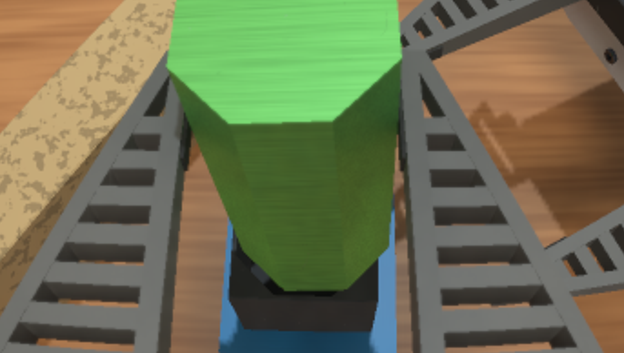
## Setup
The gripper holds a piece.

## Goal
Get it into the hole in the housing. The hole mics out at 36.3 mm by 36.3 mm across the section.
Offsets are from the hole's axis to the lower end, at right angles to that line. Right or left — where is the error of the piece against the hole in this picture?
Right
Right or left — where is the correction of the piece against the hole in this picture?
Left
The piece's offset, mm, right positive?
2.9 mm
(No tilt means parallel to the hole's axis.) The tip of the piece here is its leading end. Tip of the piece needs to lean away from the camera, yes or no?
Yes
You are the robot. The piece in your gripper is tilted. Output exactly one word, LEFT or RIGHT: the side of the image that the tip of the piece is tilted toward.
RIGHT
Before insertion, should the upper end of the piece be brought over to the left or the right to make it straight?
right
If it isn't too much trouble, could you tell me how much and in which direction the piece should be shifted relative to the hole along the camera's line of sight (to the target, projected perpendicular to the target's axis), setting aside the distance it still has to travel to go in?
3.0 mm away from the camera
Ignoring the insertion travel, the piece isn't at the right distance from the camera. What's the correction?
Move it farther from the camera.
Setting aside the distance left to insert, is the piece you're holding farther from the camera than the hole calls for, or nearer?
Nearer
